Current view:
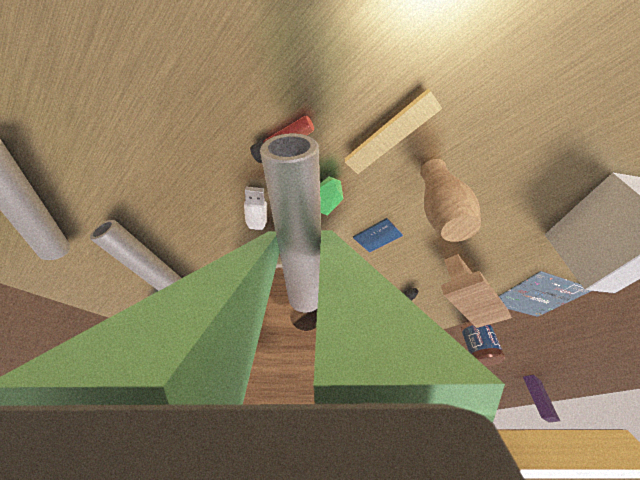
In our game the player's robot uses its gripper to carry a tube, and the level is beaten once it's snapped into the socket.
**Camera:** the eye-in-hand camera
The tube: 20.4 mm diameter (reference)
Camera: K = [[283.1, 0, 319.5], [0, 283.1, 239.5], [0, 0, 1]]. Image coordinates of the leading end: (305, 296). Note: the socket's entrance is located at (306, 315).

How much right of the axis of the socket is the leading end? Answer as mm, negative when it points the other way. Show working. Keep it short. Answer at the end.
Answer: Leading end at (305, 296), socket at (306, 315)
Gap along the axis ≈ 23.0 mm
Pushed straight in, it lands at (306, 315)
Its miss has a component of 0.0 px left
Scale that way ≈ 1.55 px/mm
Offset = 0.0 / 1.55 = 0.0 mm
Answer: 0.0
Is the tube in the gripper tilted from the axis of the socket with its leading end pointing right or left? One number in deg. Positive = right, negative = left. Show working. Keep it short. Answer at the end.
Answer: Leading end at (305, 296)
50 mm back along its center line: (299, 236)
If it were straight, that would be at (304, 239)
The difference has a component of 5.0 px left
At about 2.18 px/mm, that's 5.0 / 2.18 = 2.3 mm
Its back end leans asin(2.3 / 50) = 3° that way, so its leading end points right
Answer: 3
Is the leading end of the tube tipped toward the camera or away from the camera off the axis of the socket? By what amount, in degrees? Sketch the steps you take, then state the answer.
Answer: Leading end at (305, 296)
50 mm back along its center line: (299, 236)
If it were straight, that would be at (304, 239)
The difference has a component of 3.0 px away from the camera
At about 1.6 px/mm, that's 3.0 / 1.6 = 1.9 mm
Its back end leans asin(1.9 / 50) = 2° that way, so its leading end points toward the camera
Answer: 2° toward
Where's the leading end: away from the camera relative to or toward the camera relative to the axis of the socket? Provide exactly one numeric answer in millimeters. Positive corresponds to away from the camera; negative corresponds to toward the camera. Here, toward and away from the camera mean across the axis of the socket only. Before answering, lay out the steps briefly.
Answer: Leading end at (305, 296), socket at (306, 315)
Gap along the axis ≈ 23.0 mm
Pushed straight in, it lands at (306, 315)
Its miss has a component of 0.1 px toward the camera
Scale that way ≈ 1.42 px/mm
Offset = 0.1 / 1.42 = 0.1 mm
Answer: -0.1
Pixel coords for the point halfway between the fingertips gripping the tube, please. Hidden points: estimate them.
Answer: (300, 238)
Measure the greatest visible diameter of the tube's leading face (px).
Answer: 35
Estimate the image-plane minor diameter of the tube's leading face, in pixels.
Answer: 29
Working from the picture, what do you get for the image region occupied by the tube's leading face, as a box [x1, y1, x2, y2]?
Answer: [288, 282, 323, 312]
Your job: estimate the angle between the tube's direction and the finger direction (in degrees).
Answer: 66
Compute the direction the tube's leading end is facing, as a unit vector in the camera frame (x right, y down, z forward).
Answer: [0.03, 0.70, 0.72]
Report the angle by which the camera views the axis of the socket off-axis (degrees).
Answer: 27
